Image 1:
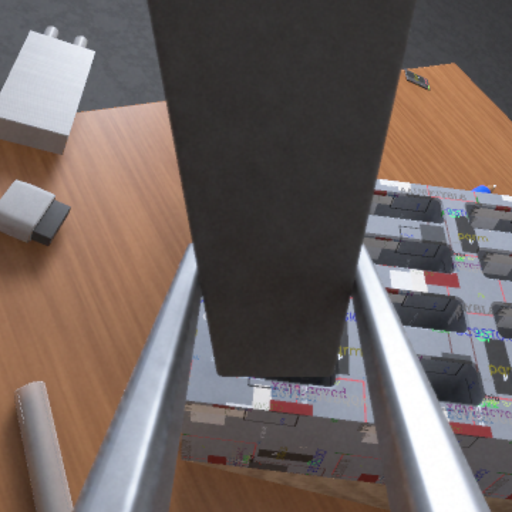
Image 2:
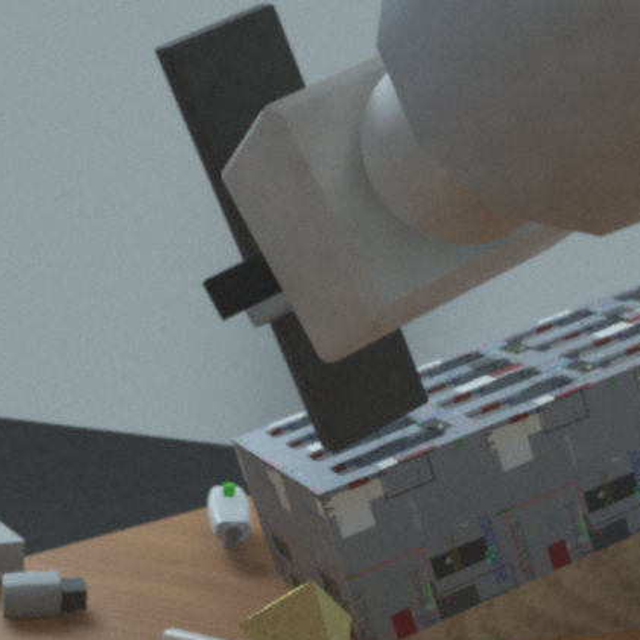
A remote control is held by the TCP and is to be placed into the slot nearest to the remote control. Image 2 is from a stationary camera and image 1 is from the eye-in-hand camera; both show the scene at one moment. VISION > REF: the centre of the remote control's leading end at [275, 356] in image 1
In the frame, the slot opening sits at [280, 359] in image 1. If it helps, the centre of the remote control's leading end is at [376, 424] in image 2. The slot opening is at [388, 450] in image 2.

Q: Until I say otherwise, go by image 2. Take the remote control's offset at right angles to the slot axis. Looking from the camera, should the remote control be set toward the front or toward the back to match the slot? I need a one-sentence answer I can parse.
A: It should be set toward the back.

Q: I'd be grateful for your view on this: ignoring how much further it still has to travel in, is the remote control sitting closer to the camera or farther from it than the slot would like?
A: closer

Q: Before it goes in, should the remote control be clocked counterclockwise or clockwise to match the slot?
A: clockwise

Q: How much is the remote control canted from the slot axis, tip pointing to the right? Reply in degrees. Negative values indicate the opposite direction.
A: 4

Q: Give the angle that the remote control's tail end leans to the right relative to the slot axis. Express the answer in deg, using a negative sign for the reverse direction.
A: -4

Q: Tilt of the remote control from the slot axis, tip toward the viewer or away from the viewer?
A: away
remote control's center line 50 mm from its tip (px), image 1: [276, 272]
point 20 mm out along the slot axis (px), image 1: [288, 328]
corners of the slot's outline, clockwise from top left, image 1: [227, 332], [335, 346], [336, 386], [222, 372]
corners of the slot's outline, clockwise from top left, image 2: [329, 467], [432, 426], [448, 432], [342, 475]
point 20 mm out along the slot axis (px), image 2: [370, 390]
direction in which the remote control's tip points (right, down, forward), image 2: [0.32, 0.89, 0.33]
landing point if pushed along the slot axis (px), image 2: [385, 455]
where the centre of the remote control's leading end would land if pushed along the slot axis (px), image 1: [271, 372]
